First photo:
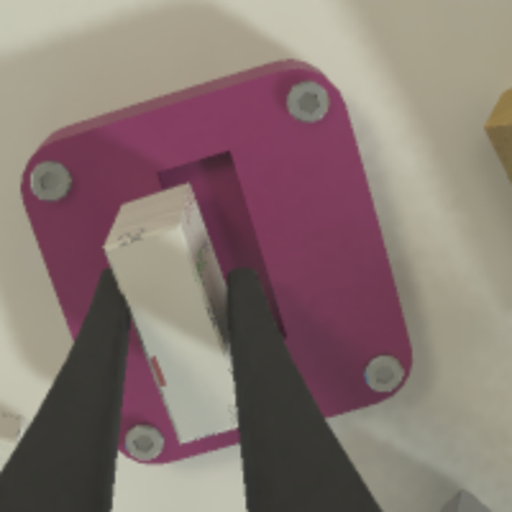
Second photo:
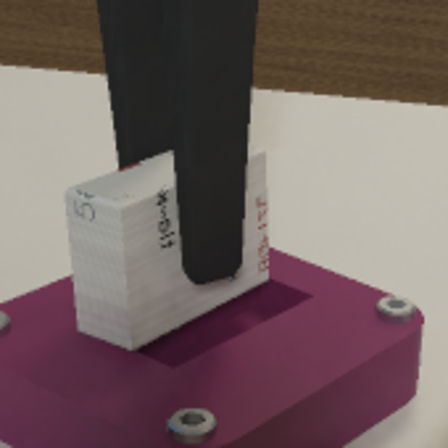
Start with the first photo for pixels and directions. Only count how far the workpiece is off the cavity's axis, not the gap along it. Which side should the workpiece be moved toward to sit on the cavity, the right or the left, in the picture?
right
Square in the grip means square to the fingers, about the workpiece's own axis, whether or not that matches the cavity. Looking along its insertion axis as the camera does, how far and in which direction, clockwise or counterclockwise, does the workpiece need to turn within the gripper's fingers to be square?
It needs to turn 19° clockwise in the fingers.
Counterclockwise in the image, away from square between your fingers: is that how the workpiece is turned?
Yes
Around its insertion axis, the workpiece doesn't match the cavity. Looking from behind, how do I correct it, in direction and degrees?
Clockwise by 2°
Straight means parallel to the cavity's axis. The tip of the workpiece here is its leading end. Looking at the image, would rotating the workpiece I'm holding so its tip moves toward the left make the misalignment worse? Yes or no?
No
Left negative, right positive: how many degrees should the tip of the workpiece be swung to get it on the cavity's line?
-3°
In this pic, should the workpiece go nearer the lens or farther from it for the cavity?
Nearer
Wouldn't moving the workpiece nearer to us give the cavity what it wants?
Yes
